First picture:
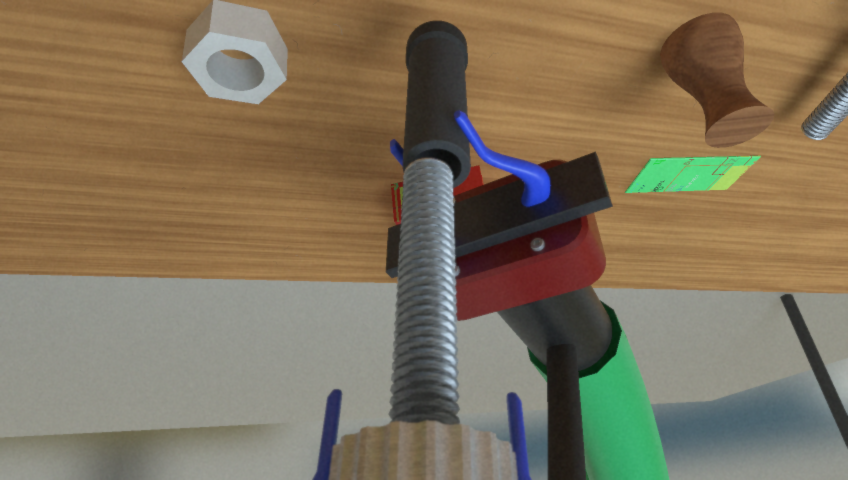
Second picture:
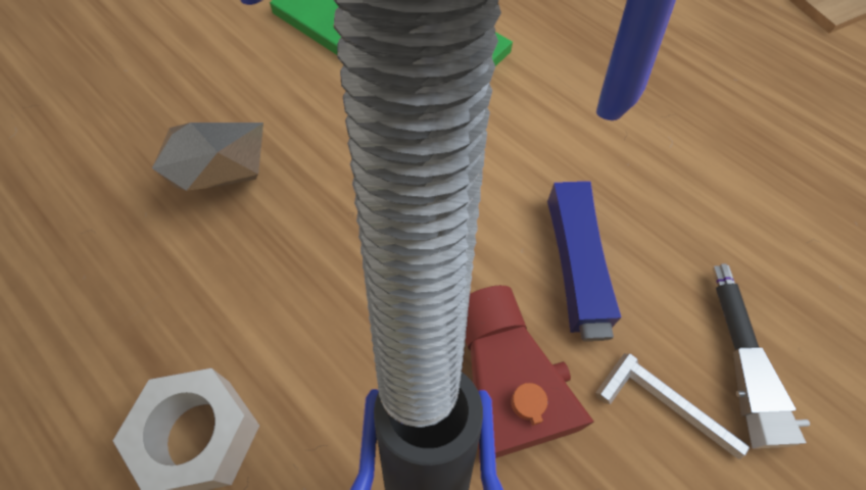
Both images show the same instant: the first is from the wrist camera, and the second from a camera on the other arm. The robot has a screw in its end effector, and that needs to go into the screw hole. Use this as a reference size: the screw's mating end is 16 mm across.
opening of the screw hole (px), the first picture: (436, 168)
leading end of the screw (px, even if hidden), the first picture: (428, 175)
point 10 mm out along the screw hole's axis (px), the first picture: (436, 189)
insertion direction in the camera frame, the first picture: [0.02, -0.76, 0.65]
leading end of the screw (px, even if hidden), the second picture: (418, 390)
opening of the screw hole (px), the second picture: (428, 408)
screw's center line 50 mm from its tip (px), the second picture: (417, 209)
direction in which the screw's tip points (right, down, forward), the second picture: [-0.02, 0.67, 0.75]
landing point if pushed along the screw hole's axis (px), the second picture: (418, 399)
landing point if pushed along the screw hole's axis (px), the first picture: (428, 166)

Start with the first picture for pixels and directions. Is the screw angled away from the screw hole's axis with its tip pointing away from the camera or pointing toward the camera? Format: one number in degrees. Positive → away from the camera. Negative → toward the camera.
0.0

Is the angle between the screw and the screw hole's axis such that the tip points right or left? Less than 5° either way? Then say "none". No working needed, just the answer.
none
